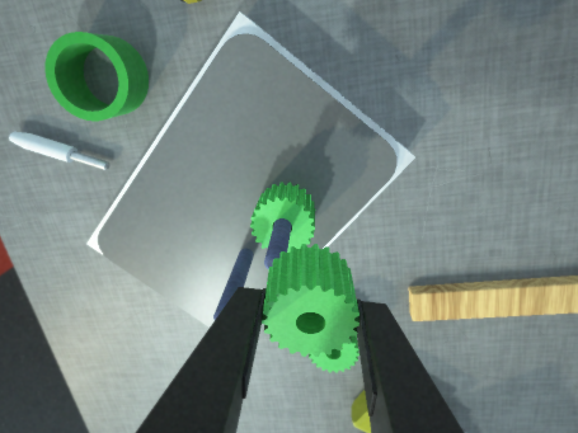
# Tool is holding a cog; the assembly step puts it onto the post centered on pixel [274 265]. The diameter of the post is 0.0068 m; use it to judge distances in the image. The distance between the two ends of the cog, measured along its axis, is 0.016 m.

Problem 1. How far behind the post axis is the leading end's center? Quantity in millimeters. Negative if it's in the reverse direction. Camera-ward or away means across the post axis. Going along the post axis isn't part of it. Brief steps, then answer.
Leading end at (309, 277), post at (274, 265)
Gap along the axis ≈ 3.3 mm
Pushed straight on, it lands at (309, 270)
Its miss has a component of 0.6 px away from the viewer
Scale that way ≈ 2.72 px/mm
Offset = 0.6 / 2.72 = 0.2 mm
Answer: 0.2
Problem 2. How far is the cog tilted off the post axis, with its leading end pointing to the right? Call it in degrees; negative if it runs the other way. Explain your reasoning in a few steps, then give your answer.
Leading end at (309, 277)
10 mm back along its center line: (310, 304)
If it were straight, that would be at (308, 301)
The difference has a component of 1.9 px to the right
At about 3.69 px/mm, that's 1.9 / 3.69 = 0.5 mm
Its back end leans asin(0.5 / 10) = 3° that way, so its leading end points to the left
Answer: -3
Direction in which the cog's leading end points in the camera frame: [0.04, -0.38, 0.92]
